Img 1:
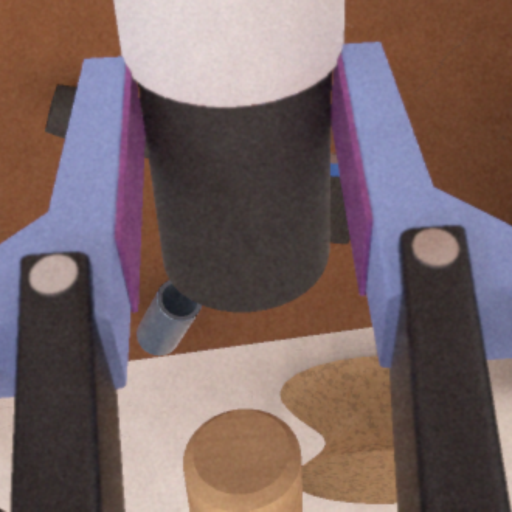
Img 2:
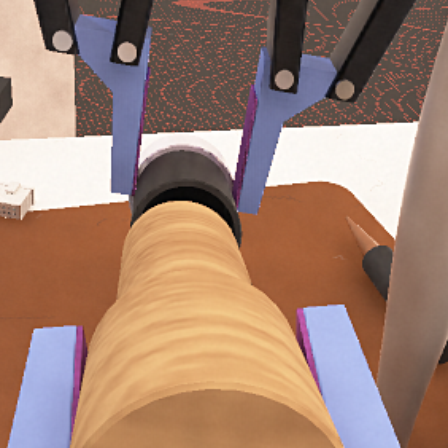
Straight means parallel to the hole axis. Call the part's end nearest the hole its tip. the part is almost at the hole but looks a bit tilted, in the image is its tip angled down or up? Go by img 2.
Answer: its tip is angled down.

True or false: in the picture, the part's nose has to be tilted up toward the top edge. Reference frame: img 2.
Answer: True

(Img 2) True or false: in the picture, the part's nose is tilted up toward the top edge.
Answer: False

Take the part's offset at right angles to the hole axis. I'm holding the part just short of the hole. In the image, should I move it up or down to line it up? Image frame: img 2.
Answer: down

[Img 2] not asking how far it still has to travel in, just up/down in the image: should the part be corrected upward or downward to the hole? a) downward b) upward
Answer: a

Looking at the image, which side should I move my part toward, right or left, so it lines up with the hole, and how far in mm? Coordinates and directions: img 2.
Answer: Right, 1.9 mm

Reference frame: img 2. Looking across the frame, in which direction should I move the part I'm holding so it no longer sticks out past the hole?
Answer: To the right.
